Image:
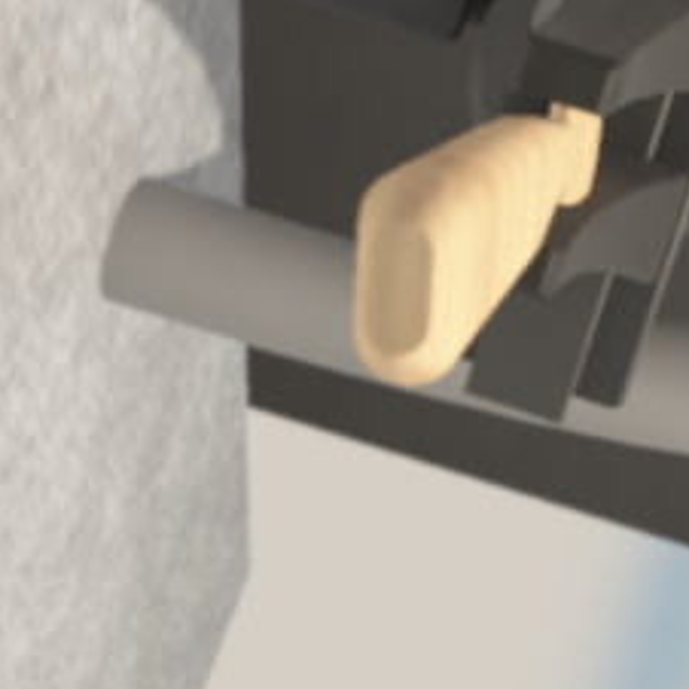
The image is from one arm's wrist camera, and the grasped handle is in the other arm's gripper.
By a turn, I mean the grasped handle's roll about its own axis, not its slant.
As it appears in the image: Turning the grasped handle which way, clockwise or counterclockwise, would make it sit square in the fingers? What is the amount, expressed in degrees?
clockwise, 12.9 deg
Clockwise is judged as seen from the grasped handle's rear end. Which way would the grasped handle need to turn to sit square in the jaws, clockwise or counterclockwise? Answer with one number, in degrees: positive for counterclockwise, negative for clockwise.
+12.9
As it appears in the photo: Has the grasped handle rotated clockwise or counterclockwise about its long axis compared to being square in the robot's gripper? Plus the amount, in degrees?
counterclockwise, 12.9 deg
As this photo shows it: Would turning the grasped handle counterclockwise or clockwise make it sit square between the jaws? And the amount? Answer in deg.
clockwise, 12.9 deg
